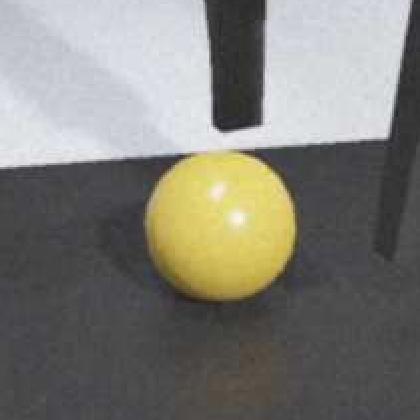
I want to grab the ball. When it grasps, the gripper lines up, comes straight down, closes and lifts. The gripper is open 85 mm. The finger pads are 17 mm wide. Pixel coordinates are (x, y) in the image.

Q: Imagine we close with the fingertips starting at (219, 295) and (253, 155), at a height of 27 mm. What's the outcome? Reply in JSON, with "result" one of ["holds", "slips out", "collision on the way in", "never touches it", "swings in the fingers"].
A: {"result": "holds"}
